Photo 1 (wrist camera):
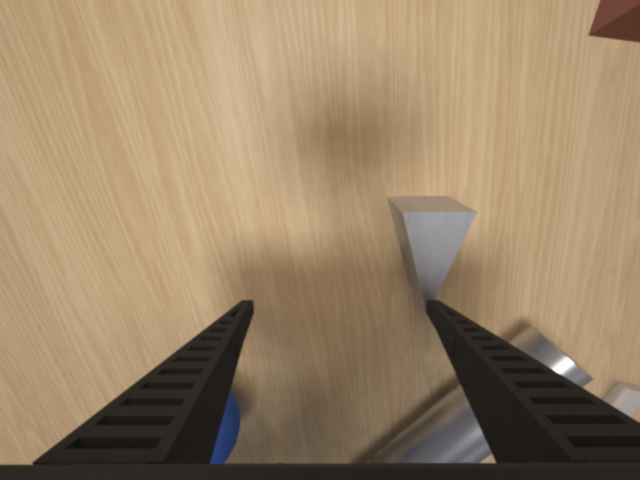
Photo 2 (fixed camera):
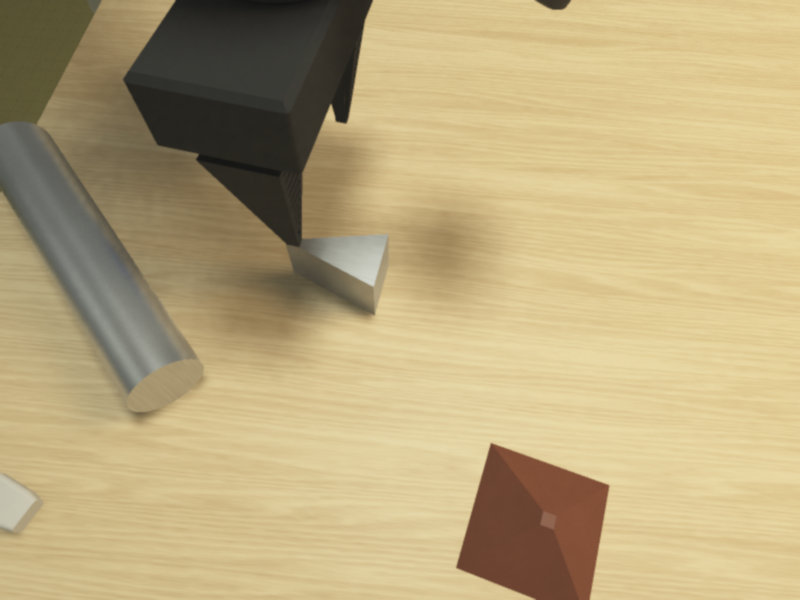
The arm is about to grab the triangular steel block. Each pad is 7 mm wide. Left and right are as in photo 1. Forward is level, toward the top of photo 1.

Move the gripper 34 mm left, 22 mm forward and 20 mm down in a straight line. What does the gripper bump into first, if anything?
The triangular steel block
